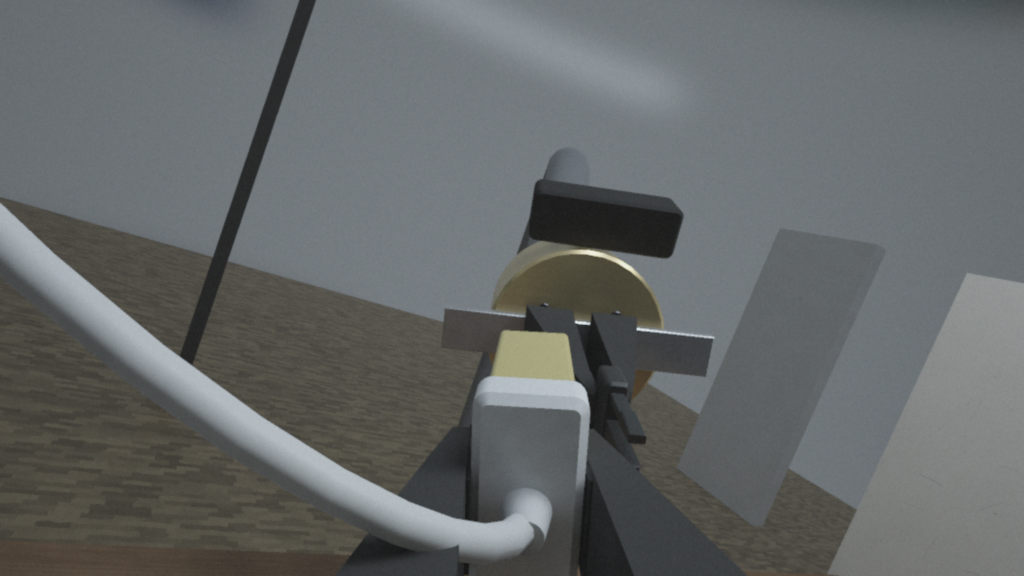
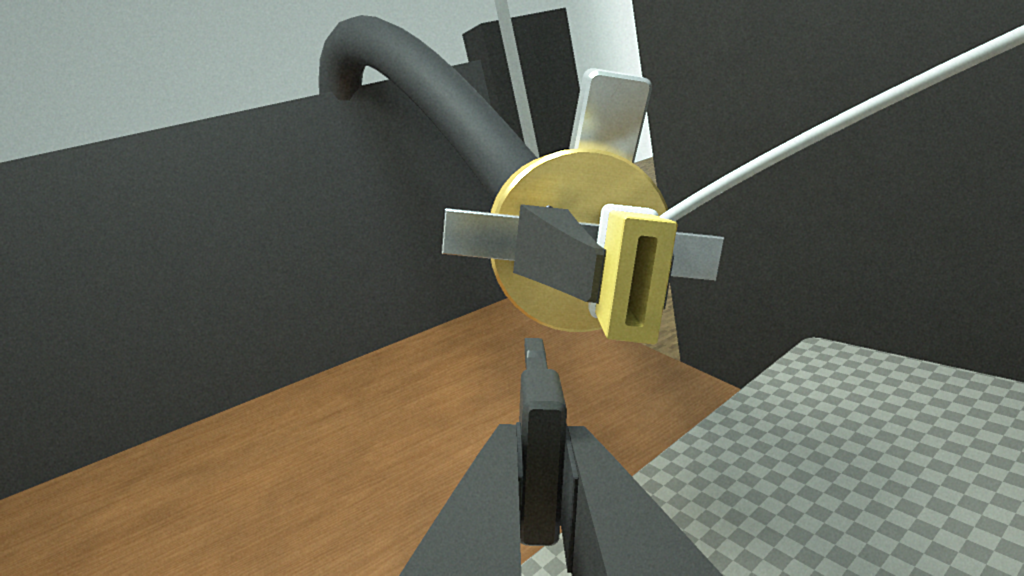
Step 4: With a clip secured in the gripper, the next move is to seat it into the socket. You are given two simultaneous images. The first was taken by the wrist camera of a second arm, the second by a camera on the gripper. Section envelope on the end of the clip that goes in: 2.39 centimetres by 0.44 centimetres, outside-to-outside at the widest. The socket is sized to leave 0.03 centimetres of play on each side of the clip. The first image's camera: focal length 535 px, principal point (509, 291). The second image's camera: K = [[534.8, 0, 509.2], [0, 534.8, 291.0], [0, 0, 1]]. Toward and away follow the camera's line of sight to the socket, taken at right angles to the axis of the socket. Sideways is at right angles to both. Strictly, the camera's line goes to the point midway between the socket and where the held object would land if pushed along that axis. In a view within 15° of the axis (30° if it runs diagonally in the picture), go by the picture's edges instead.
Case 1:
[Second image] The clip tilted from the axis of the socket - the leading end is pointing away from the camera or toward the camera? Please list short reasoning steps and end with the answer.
If it were straight, the clip would be seen about 21° from end-on
It's seen about 23° from end-on
Its rear end leans 23 - 21 = 2° away from the camera, so its leading end points toward the camera
Answer: Toward
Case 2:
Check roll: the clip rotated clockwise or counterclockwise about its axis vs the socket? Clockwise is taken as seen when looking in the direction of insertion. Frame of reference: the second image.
Counterclockwise
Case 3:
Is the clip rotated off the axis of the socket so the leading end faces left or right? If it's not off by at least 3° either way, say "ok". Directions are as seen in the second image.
ok
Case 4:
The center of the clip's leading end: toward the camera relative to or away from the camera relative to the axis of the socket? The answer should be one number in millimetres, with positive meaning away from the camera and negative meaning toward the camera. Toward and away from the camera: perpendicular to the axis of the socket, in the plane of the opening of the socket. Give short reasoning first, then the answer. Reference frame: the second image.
The second image: leading end at (531, 379), socket at (641, 282)
The first image: leading end at (631, 474), socket at (530, 405)
Let g be the gap along the axis, d the offset away from the second image's camera, and s the offset to the right in the second image
s ≈ -34.4 mm
In the second image it looks -1.5 mm out along the axis: 0.27 g + 0.86 d + 0.43 s = -1.5
In the first image it looks -15.5 mm out along the axis: 0.43 g - 0.81 d + 0.41 s = -15.5
Solving: g = 16.3 mm, d = 10.4 mm
Answer: 10.4
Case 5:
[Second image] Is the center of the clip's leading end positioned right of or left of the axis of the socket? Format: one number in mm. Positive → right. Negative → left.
-34.4
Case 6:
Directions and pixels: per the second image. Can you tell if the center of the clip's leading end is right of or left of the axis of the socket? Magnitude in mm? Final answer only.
Left, 34.4 mm
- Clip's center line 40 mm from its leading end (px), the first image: (604, 408)
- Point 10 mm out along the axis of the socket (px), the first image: (531, 387)
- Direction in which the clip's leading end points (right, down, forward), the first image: [-0.01, 0.20, -0.98]
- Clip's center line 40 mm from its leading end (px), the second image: (540, 470)
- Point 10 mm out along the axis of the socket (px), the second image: (648, 289)
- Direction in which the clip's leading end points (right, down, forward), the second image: [0.00, -0.24, 0.97]
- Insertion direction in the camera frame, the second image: [0.05, -0.21, 0.98]
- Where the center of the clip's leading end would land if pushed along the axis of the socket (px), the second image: (532, 358)
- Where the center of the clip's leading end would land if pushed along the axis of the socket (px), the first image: (642, 514)
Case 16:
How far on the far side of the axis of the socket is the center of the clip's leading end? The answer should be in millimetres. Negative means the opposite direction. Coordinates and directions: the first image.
29.5
